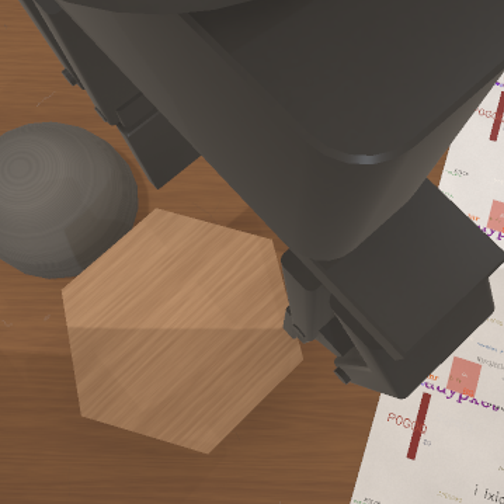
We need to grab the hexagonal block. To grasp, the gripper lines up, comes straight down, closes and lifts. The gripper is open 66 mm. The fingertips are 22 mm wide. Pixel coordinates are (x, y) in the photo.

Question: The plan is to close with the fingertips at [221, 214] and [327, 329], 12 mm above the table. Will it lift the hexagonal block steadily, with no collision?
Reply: No
